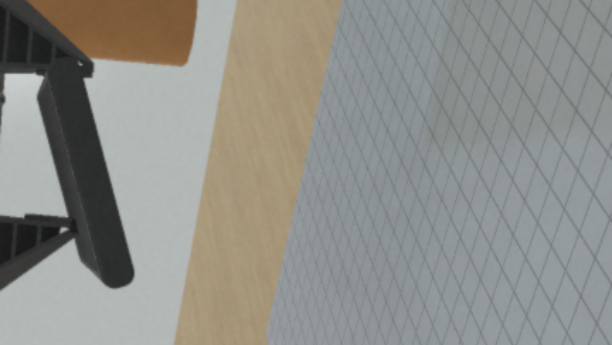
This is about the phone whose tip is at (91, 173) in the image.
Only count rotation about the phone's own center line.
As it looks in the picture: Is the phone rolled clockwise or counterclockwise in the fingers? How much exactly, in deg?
Counterclockwise, 20°
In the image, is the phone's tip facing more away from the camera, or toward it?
Toward
